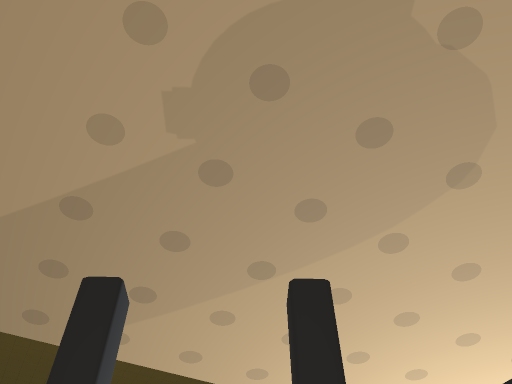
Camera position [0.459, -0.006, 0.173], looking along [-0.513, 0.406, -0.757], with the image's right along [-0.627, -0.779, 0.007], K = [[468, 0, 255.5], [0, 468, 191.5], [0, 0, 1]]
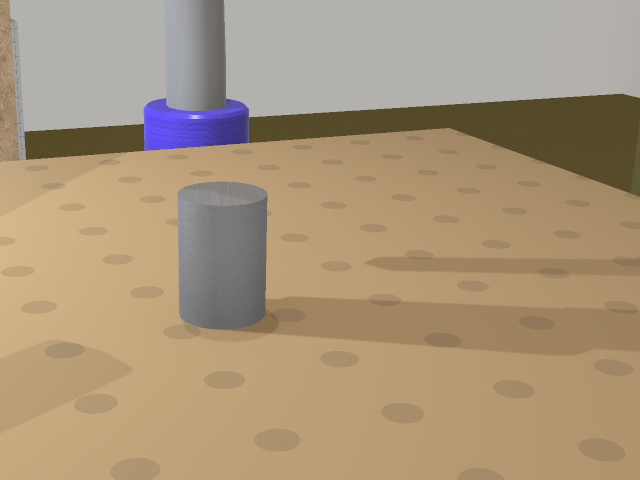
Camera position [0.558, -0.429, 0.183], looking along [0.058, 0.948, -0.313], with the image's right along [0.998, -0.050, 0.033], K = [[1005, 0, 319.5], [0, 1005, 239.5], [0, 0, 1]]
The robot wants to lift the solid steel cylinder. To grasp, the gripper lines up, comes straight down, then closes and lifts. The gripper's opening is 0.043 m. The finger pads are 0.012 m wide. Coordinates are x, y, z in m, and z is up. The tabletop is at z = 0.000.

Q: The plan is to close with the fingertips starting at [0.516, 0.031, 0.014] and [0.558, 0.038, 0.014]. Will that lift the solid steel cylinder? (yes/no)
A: no

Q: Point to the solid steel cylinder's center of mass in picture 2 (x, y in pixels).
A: [222, 254]
